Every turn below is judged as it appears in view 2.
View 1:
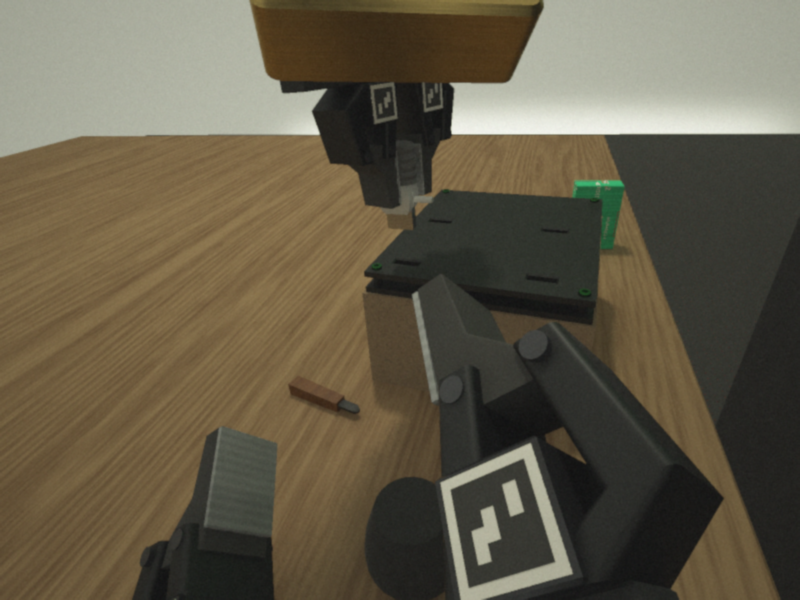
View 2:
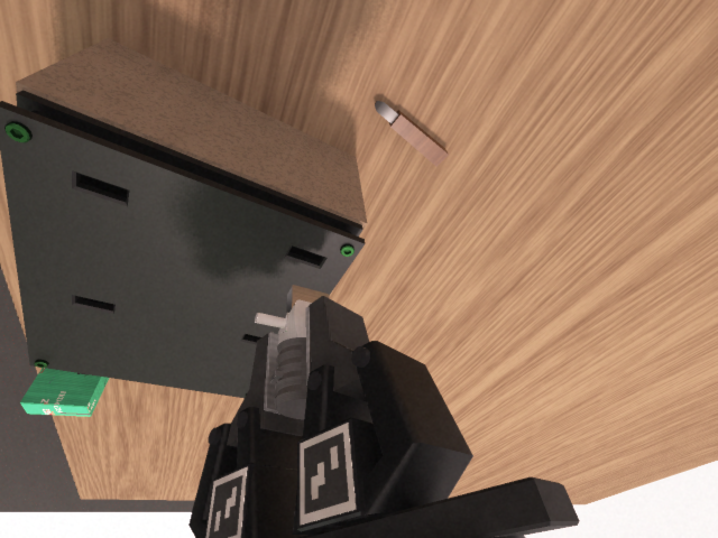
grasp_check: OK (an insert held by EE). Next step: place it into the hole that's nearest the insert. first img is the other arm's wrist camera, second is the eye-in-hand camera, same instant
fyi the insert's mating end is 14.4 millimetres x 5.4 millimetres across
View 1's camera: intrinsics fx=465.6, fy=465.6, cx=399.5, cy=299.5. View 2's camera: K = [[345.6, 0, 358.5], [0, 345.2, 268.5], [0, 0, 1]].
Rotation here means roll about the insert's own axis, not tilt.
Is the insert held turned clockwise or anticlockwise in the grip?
anticlockwise
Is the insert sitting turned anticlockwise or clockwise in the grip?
anticlockwise
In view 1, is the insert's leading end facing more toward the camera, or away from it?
away
